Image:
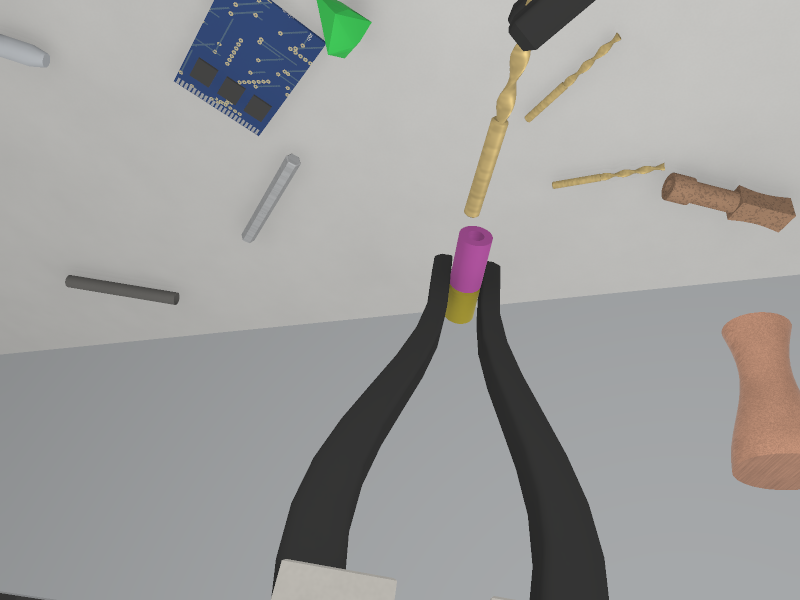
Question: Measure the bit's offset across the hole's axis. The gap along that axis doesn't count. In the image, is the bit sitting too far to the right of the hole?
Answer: No

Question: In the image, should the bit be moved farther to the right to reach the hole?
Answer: Yes

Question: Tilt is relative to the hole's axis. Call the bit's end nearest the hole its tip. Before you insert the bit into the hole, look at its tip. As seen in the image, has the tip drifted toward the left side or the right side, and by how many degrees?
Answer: The left side, 4 degrees

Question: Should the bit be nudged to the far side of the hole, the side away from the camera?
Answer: No

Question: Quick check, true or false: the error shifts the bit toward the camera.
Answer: False

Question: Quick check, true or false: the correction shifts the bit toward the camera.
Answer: True
